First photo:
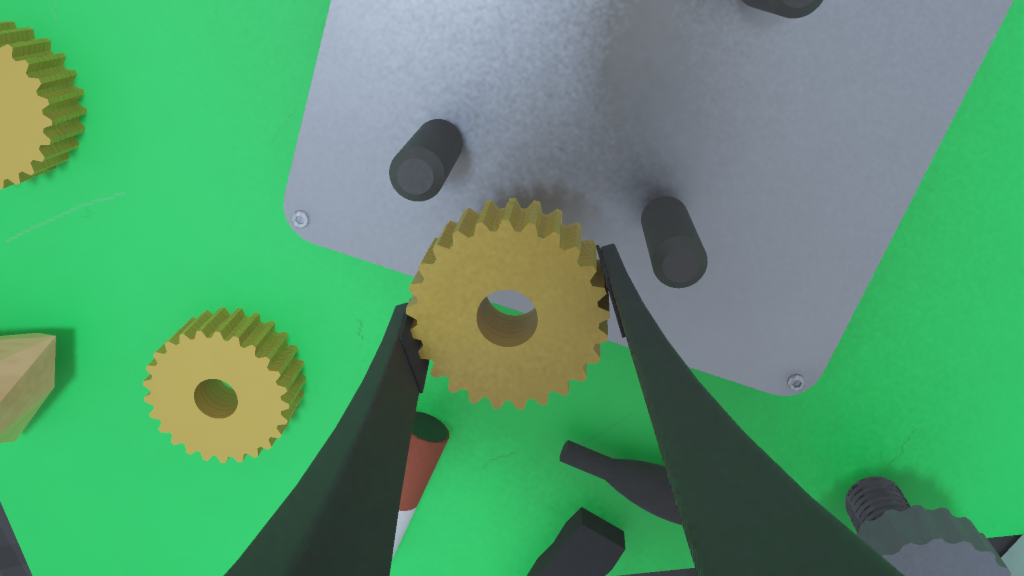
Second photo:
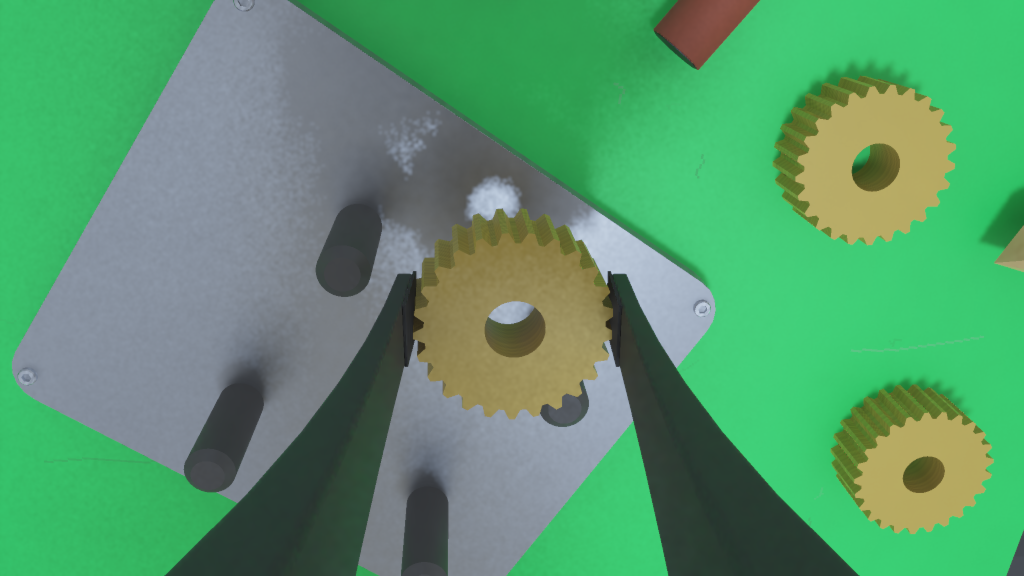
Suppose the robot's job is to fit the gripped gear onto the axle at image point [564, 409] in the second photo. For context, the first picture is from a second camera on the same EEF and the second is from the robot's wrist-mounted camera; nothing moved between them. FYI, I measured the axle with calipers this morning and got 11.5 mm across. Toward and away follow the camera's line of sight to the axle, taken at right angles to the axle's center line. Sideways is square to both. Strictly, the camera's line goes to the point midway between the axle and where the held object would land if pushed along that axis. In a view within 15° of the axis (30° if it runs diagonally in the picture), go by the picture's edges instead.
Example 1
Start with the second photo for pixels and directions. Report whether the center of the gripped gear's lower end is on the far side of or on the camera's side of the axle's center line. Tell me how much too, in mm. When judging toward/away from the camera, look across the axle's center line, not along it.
camera's side, 29.7 mm

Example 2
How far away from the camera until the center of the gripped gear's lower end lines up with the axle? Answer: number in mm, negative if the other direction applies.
29.7
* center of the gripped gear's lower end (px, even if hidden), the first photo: [514, 289]
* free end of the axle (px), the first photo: [415, 176]
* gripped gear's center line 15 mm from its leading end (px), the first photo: [507, 316]
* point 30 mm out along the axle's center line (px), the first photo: [386, 218]
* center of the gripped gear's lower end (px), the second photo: [508, 298]
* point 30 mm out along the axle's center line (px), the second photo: [583, 484]
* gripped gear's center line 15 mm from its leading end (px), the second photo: [514, 327]
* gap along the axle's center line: 2.4 mm
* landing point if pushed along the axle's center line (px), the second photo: [507, 293]
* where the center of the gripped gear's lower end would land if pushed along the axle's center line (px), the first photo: [514, 285]

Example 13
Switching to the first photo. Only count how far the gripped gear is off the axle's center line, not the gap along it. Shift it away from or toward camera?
Toward

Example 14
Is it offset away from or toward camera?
Away
